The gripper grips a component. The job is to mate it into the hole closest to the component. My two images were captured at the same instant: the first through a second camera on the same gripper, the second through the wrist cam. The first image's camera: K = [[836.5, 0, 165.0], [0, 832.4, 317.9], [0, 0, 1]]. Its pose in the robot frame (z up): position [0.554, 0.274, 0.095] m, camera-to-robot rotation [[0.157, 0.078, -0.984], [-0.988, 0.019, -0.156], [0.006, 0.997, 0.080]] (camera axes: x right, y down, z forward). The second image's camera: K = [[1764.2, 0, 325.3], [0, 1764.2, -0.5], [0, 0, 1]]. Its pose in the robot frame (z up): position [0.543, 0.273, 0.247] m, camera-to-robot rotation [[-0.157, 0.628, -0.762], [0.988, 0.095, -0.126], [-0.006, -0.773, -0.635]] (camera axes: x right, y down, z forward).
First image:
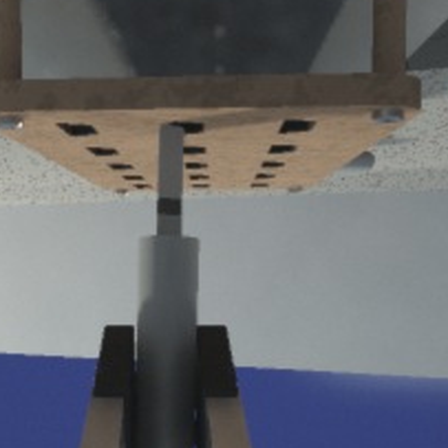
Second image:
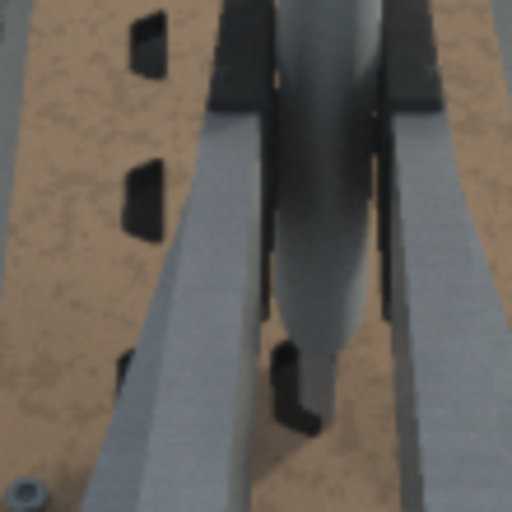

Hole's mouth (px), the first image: [187, 128]
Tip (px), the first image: [171, 132]
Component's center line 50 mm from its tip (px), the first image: [165, 413]
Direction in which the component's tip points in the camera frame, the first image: [0.02, -1.00, -0.04]
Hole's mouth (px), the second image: [294, 382]
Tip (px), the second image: [317, 371]
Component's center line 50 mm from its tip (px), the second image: [326, 80]
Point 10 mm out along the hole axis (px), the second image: [293, 329]
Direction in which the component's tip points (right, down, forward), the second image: [-0.02, 0.75, 0.66]
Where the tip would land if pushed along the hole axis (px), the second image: [317, 374]
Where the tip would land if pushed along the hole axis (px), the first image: [171, 129]
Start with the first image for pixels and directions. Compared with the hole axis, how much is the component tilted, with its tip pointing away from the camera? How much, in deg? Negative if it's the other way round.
2
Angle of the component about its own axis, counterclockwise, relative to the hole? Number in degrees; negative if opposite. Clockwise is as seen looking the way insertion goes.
-4
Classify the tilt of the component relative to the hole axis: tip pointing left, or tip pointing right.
Right
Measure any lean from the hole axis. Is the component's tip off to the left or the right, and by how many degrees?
The right, 2°
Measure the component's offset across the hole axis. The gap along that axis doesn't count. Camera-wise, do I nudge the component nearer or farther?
nearer
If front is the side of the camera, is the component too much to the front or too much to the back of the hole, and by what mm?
Too much to the back, 1.3 mm.
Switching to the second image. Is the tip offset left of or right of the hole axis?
Right
